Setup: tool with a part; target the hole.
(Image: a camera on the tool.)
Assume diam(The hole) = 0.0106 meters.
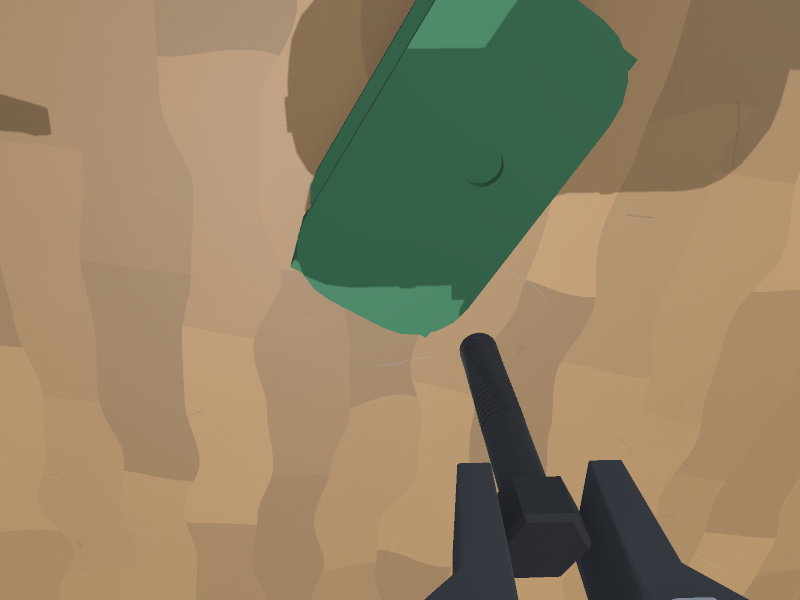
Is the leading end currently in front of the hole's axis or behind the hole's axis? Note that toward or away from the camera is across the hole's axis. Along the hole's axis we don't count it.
Behind
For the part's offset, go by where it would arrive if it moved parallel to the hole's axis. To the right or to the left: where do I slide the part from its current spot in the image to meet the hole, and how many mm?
To the right, 15 mm
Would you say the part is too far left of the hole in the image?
Yes
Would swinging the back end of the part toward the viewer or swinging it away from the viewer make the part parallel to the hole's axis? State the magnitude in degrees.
0°
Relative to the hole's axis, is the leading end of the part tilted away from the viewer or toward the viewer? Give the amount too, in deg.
0°
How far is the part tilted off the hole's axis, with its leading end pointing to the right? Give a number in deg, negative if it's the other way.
-2
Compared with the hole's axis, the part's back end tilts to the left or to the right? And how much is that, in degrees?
Right, 2°
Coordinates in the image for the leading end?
[477, 347]
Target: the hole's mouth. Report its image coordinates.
[482, 166]
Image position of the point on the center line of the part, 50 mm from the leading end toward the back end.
[522, 485]
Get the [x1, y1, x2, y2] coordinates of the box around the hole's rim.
[461, 145, 503, 186]
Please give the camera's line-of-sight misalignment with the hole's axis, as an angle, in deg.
20°
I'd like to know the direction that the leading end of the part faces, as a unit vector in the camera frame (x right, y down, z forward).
[-0.07, -0.47, 0.88]
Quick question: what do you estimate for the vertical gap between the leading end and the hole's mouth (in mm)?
13 mm
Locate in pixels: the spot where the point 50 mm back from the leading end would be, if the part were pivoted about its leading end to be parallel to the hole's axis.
[513, 489]
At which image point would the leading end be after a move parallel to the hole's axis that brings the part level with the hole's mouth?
[471, 322]
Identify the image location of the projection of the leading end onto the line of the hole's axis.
[490, 183]
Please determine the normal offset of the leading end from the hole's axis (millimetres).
45 mm
